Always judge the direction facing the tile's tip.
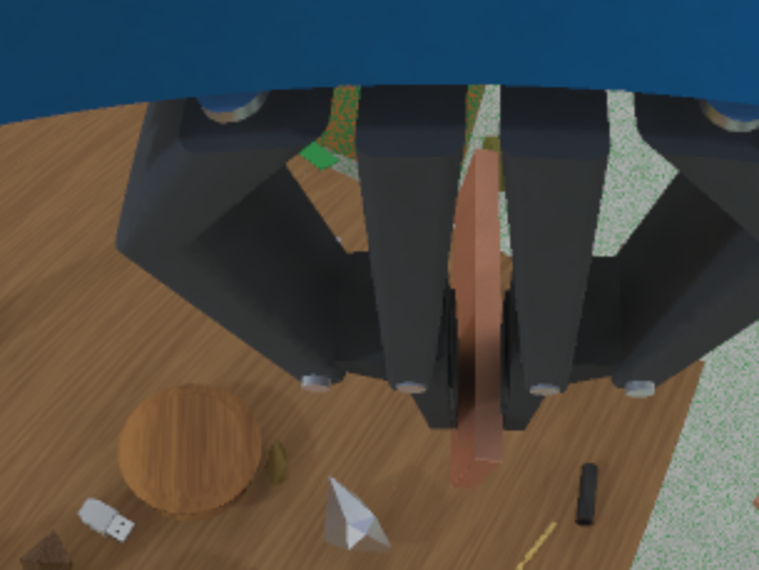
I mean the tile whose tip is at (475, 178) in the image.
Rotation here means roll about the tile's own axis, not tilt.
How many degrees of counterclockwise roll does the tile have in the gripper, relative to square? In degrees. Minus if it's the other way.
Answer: 13

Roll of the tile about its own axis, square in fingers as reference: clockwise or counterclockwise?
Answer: counterclockwise
